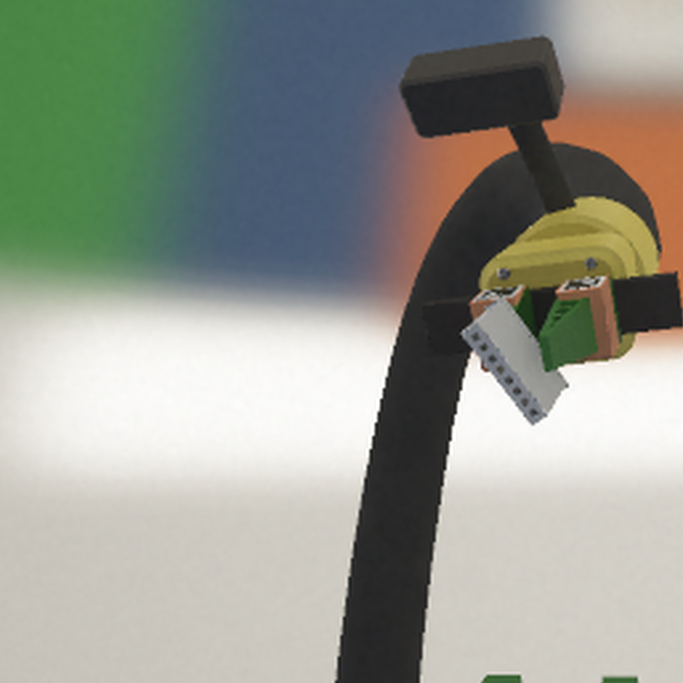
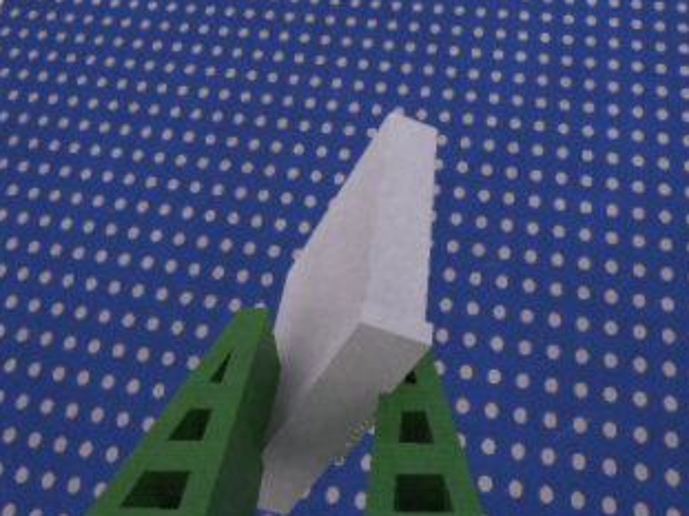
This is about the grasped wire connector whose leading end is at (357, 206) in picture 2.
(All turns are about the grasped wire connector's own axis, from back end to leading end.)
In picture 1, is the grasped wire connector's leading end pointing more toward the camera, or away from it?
Toward
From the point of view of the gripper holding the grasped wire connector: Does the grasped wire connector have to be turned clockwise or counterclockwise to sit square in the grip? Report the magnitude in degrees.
28° counterclockwise
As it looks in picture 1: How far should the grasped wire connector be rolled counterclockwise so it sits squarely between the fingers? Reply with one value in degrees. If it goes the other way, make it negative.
-28
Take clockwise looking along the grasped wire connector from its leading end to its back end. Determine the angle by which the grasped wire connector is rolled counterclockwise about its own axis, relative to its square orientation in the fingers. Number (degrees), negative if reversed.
28
